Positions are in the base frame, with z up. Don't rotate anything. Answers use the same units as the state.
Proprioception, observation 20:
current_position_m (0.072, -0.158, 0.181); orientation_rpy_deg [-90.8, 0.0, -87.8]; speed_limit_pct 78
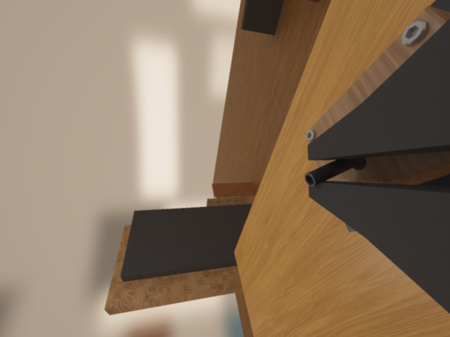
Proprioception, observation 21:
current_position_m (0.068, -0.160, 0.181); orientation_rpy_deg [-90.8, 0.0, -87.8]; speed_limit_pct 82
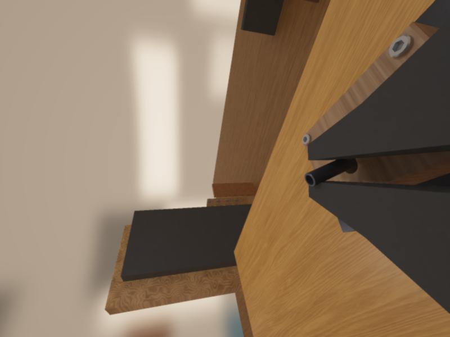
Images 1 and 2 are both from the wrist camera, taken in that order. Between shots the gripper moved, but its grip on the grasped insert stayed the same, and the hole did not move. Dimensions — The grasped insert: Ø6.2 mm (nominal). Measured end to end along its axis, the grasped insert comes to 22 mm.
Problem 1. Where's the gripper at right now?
(0.068, -0.160, 0.181)
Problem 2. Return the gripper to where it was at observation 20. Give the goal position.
(0.072, -0.158, 0.181)
